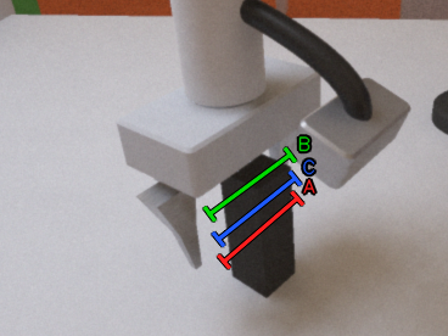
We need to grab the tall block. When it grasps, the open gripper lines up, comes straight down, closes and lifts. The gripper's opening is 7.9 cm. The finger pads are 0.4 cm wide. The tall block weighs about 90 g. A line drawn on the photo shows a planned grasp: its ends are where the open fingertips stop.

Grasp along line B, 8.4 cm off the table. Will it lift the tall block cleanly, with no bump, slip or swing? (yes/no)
yes
